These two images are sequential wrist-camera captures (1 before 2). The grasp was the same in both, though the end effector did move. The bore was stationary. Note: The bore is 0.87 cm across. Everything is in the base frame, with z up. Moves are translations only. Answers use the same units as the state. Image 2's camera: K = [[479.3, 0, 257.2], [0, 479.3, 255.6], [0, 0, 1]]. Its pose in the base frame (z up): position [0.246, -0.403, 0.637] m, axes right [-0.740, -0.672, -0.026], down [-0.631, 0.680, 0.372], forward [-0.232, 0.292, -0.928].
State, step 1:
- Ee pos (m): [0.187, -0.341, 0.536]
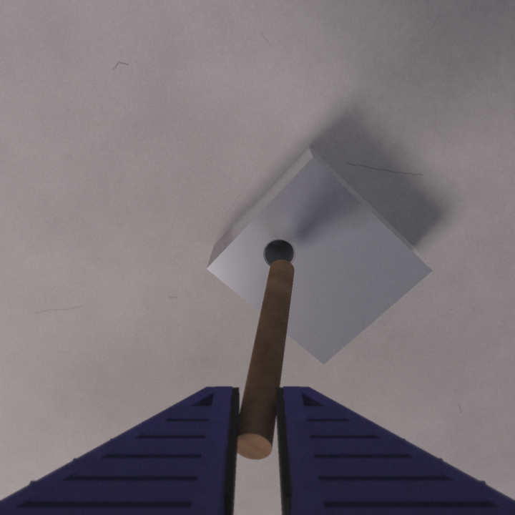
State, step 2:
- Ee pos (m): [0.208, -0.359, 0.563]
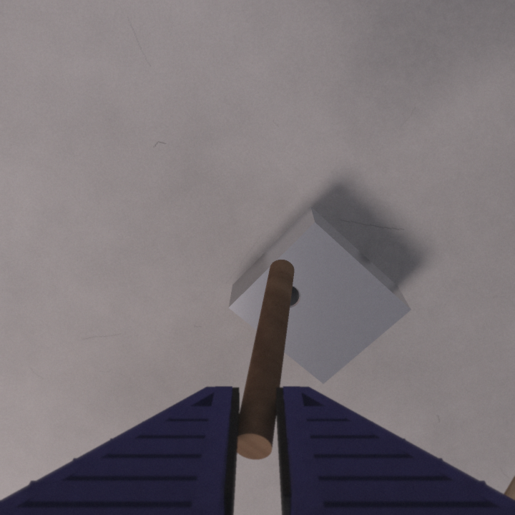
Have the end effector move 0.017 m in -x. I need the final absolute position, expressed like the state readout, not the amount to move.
[0.191, -0.359, 0.563]
